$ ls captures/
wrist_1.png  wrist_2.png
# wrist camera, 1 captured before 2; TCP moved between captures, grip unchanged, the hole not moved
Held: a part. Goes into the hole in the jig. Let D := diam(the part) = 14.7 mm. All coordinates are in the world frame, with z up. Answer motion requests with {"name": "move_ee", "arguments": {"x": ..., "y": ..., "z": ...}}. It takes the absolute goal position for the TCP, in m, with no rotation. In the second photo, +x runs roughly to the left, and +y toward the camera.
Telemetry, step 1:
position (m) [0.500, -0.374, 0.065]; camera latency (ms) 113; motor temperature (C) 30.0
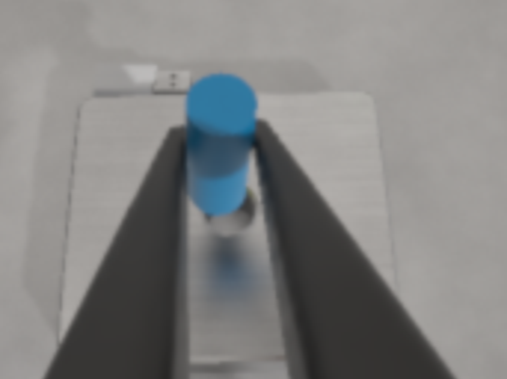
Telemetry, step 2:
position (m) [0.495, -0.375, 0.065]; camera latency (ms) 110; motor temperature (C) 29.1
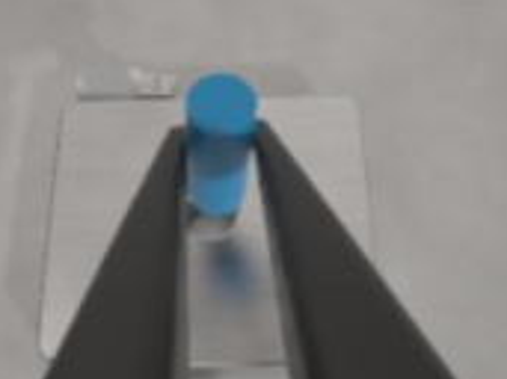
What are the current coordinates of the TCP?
[0.495, -0.375, 0.065]

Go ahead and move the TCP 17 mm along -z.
{"name": "move_ee", "arguments": {"x": 0.495, "y": -0.375, "z": 0.048}}

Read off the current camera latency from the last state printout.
110 ms

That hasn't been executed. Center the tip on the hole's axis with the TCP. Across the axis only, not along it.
{"name": "move_ee", "arguments": {"x": 0.498, "y": -0.378, "z": 0.065}}
